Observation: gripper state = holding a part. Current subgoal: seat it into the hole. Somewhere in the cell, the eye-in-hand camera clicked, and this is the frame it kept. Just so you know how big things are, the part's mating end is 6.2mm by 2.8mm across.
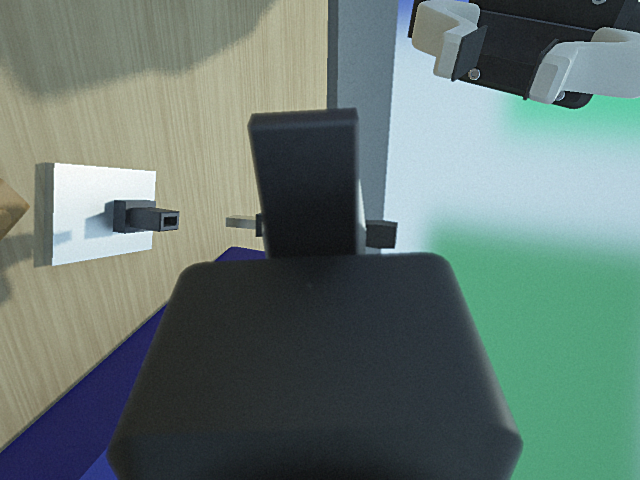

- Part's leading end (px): (229, 220)
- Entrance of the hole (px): (170, 221)
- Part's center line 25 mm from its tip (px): (308, 227)
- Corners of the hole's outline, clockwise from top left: (163, 217), (177, 216), (176, 225), (163, 226)
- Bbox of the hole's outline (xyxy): [163, 216, 177, 226]
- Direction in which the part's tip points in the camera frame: [-0.97, -0.09, 0.21]
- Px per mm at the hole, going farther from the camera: 2.0
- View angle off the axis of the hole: 53°
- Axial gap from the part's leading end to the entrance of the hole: 19 mm
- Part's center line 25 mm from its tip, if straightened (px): (305, 232)
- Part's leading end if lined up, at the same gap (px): (223, 229)
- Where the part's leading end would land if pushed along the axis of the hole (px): (178, 212)

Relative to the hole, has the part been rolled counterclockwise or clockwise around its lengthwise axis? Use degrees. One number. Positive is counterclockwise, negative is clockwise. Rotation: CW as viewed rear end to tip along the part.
5

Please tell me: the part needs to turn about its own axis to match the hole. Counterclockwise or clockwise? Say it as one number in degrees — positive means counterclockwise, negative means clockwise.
-5

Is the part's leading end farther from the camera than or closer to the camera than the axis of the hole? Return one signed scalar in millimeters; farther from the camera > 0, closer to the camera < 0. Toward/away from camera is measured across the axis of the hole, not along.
3

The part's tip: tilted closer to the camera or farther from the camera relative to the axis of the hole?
Closer

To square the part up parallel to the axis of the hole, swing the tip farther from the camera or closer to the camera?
Farther

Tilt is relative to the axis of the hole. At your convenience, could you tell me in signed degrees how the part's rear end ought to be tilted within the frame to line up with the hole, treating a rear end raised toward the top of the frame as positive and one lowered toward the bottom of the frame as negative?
-3°

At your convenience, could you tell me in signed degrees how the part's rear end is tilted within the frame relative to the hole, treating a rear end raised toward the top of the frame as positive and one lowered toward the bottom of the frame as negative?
+3°

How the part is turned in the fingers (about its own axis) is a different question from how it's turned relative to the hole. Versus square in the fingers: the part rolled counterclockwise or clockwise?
Clockwise

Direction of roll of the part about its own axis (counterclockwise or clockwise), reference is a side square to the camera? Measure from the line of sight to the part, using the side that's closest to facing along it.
Counterclockwise
